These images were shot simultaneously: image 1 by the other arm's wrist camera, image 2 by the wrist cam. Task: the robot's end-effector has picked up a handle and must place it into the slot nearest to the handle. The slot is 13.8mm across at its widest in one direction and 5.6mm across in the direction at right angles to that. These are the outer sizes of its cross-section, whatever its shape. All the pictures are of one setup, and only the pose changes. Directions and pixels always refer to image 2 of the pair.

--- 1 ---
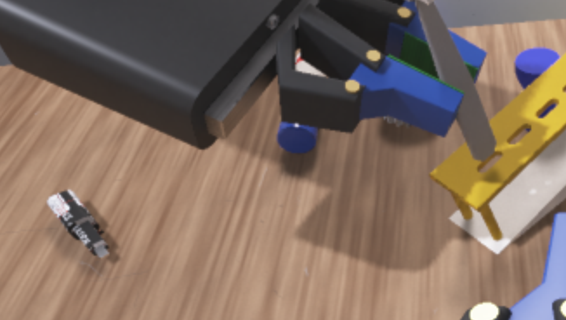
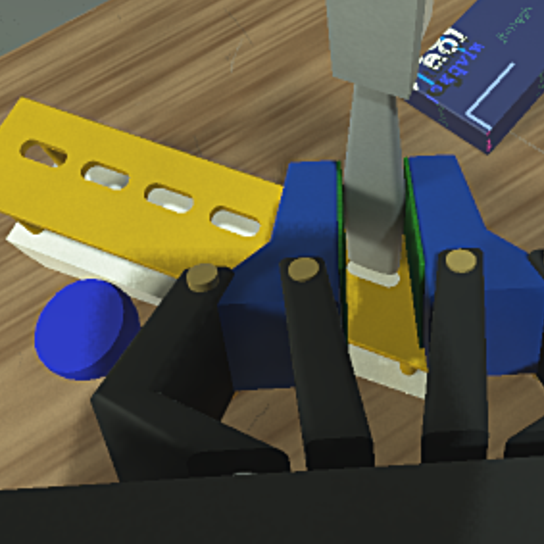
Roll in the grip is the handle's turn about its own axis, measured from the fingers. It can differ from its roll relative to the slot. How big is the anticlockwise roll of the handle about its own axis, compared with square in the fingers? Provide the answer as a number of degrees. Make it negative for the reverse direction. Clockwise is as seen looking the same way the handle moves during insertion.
-23.1
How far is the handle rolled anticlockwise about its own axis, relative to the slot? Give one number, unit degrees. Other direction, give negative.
0.0
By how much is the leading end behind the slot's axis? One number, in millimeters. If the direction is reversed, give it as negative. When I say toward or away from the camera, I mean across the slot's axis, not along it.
0.0
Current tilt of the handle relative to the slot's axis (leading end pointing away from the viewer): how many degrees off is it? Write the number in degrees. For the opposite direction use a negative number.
0.0
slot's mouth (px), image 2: (373, 270)
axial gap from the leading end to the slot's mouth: 4.4 mm

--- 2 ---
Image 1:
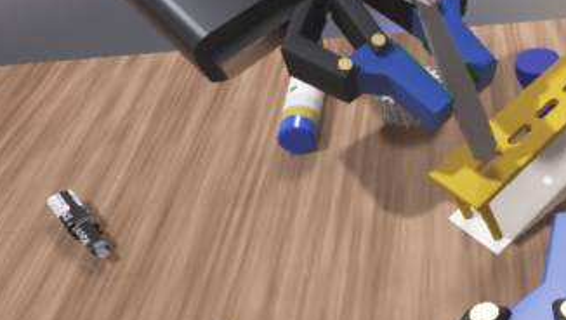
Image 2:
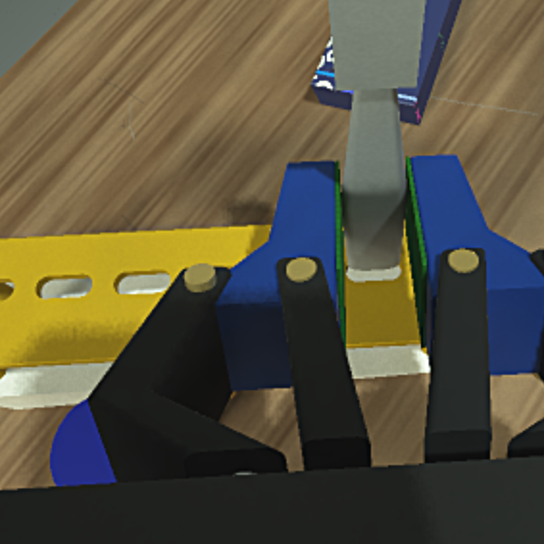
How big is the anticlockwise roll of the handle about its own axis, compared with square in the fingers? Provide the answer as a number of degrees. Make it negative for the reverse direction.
0.0
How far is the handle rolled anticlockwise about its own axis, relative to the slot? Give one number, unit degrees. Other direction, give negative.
0.0
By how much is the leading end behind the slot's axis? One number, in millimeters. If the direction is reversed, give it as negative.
0.0
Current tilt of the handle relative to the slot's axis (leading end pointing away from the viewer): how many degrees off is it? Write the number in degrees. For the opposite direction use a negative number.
0.0
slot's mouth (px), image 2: (373, 269)
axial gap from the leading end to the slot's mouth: 3.8 mm

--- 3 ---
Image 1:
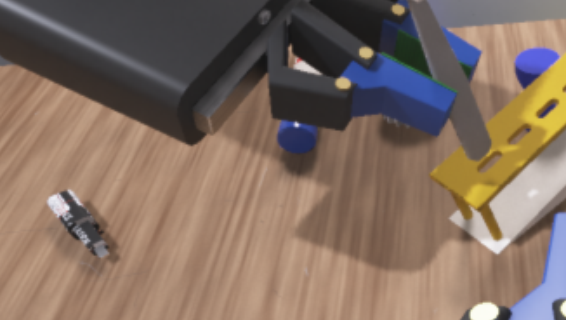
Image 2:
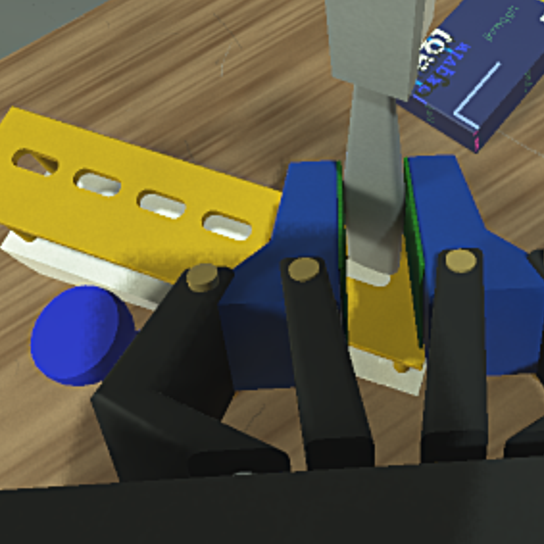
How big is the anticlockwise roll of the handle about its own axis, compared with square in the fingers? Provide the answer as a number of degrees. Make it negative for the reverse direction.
-24.6
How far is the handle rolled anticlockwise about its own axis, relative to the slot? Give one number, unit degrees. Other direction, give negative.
-2.9
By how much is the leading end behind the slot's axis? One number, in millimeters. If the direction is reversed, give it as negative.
-0.6
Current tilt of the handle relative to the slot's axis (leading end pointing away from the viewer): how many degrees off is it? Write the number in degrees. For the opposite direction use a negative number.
0.0
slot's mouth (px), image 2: (364, 270)
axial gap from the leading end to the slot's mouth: 7.1 mm

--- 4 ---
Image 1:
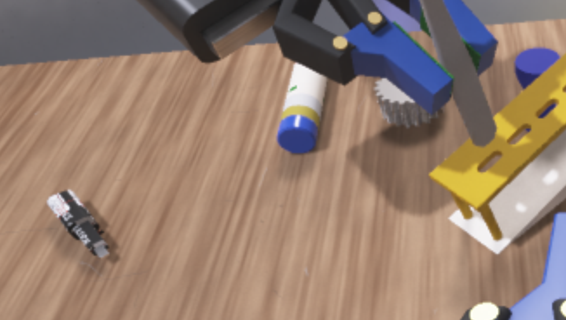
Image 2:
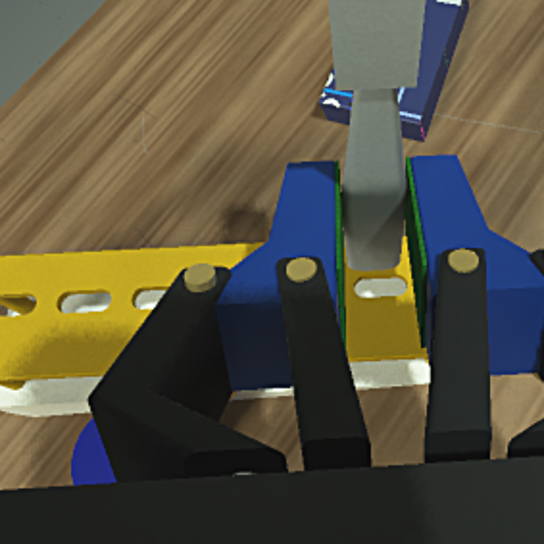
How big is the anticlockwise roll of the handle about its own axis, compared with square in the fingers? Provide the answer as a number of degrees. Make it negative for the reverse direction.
0.0
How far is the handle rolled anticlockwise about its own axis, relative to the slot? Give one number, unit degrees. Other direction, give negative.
0.2
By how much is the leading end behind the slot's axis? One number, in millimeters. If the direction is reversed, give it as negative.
1.4
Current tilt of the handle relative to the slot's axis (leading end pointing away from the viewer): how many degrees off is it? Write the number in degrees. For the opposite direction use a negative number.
0.0
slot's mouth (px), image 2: (380, 285)
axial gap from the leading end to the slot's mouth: 13.1 mm
